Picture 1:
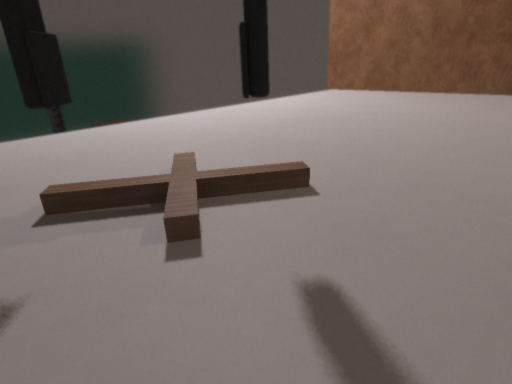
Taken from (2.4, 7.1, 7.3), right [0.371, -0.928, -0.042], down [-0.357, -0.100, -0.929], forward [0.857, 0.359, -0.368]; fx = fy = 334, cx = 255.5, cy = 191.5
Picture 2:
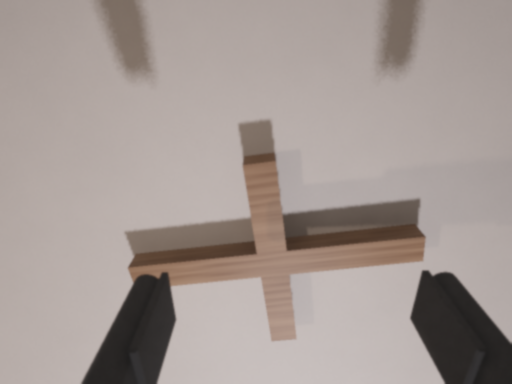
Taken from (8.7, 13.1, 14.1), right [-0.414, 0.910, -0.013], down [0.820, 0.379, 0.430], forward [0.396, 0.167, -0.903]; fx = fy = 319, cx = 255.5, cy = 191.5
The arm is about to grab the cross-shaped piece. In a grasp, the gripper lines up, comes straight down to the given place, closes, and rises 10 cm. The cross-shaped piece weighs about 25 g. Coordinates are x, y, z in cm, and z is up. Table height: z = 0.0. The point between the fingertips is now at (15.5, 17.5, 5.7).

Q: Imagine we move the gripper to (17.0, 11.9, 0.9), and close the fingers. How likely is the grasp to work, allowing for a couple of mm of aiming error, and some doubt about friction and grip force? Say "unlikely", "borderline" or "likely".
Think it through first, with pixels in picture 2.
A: Open fingertips: (75, 206) and (250, 203)
Their height above the table: 0.9 cm
Way in: a finger hits the cross-shaped piece at (250, 186).
Answer: unlikely
